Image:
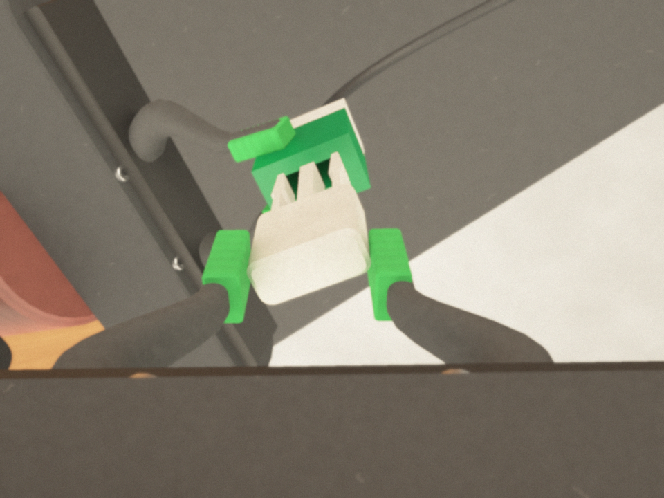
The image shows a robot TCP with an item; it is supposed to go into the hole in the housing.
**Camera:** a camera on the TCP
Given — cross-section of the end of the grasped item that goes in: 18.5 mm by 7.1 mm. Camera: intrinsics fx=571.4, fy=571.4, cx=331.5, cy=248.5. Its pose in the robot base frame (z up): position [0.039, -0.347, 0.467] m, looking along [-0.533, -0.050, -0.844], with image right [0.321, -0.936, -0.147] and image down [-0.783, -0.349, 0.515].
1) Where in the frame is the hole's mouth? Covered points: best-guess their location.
(311, 179)
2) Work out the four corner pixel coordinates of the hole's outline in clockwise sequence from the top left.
(273, 180), (339, 154), (349, 179), (285, 204)
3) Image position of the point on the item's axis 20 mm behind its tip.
(311, 208)
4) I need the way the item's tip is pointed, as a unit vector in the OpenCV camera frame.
[-0.01, -0.48, 0.88]
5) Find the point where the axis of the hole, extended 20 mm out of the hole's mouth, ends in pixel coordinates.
(310, 211)
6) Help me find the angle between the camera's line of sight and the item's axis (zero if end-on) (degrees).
21.7
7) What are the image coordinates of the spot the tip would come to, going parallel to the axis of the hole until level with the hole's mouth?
(313, 164)
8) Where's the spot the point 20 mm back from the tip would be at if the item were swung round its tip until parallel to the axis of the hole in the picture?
(311, 209)
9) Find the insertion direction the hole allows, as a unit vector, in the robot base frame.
[-0.09, 0.14, -0.99]
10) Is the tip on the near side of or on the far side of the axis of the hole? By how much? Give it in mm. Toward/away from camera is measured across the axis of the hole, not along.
4.3 mm to the near side
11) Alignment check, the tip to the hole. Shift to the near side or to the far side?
far side
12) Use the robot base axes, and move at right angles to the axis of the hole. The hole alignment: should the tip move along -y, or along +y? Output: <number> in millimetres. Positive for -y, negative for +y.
1.0
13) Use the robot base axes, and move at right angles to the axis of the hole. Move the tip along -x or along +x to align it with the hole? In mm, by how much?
4.2 mm -x
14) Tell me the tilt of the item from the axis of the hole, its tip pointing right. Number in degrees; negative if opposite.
0.2
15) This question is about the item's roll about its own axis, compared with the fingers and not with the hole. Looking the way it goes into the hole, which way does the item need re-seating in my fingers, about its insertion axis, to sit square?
Clockwise
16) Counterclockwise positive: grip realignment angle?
-22.2°
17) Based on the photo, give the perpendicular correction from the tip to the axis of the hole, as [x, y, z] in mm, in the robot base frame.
[-4.2, -1.0, 0.2]
